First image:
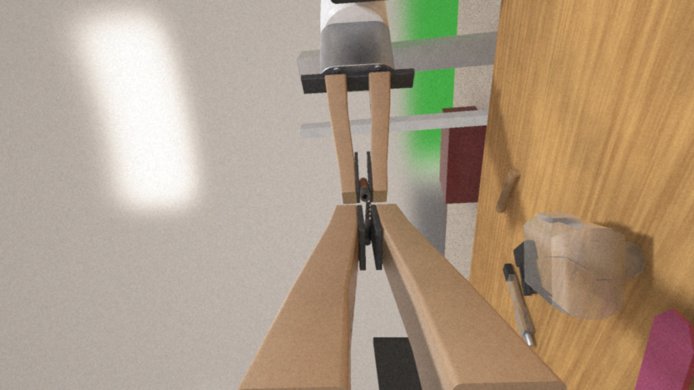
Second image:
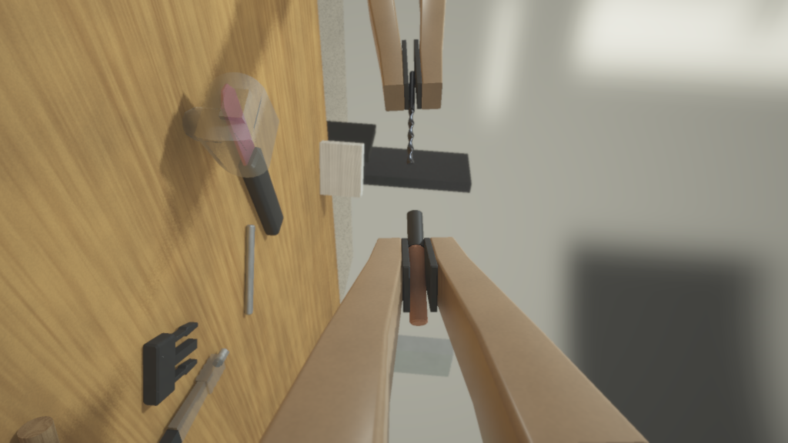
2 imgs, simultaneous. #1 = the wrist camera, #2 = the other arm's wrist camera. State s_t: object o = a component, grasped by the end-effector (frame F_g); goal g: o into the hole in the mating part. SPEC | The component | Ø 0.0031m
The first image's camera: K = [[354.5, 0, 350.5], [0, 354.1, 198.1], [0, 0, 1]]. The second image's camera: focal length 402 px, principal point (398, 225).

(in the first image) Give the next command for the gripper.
Tilt the component's tail end 3° to the right, pivoting on its leading end. Shift the component 1.1 mm to the left and 2.9 mm toward the bottom of the picture. Then guide it straight in.
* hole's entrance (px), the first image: (365, 197)
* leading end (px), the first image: (368, 203)
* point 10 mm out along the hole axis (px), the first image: (365, 201)
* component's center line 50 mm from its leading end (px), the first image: (367, 233)
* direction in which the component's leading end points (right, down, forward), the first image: [0.06, -0.26, 0.96]
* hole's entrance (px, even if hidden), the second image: (414, 214)
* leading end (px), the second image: (410, 163)
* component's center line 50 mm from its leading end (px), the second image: (412, 86)
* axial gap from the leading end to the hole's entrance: 24.5 mm
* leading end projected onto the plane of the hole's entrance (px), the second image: (411, 210)
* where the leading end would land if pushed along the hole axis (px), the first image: (367, 192)
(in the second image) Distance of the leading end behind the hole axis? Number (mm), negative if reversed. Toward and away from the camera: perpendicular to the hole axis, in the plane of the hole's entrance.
-2.9
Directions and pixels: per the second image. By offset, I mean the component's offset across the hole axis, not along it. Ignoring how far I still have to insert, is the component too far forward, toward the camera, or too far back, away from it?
It's too far forward.
